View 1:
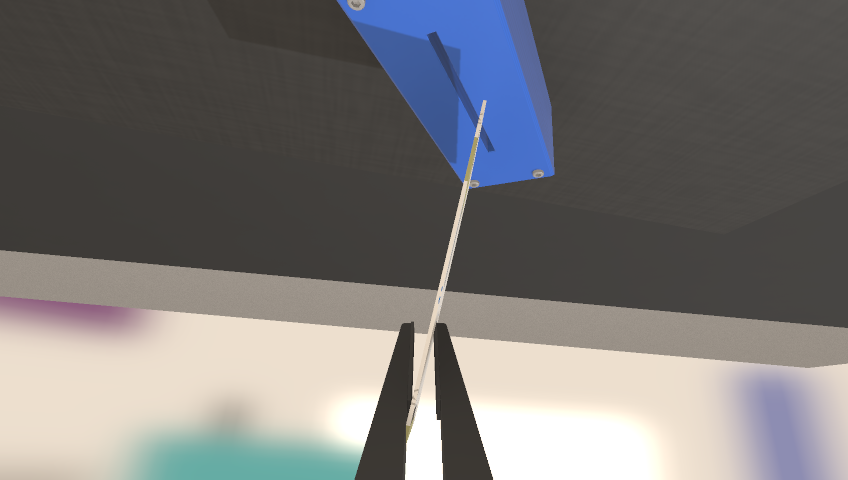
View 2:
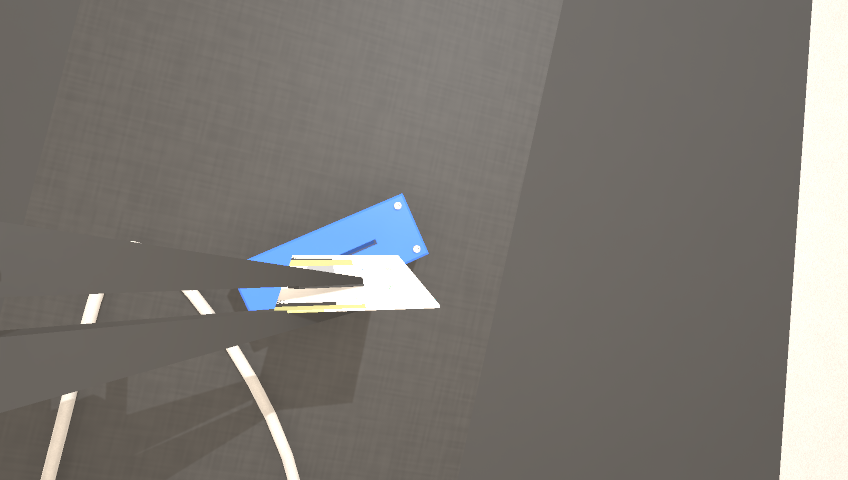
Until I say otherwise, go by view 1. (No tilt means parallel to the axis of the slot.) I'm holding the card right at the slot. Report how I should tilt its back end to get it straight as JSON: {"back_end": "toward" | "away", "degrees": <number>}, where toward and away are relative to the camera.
{"back_end": "toward", "degrees": 4}
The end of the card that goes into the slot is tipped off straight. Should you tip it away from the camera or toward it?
away
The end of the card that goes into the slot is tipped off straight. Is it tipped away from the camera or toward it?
toward
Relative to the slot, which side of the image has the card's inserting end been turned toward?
Right
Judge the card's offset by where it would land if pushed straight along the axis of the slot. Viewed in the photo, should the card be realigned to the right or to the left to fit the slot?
Left
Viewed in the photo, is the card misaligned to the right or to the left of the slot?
Right
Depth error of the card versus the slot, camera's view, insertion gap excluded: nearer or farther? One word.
farther
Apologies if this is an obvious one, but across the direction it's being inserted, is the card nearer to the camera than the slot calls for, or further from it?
further
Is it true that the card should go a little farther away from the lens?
No
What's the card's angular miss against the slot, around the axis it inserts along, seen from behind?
24 degrees clockwise
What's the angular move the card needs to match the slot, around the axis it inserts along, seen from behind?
24 degrees counterclockwise
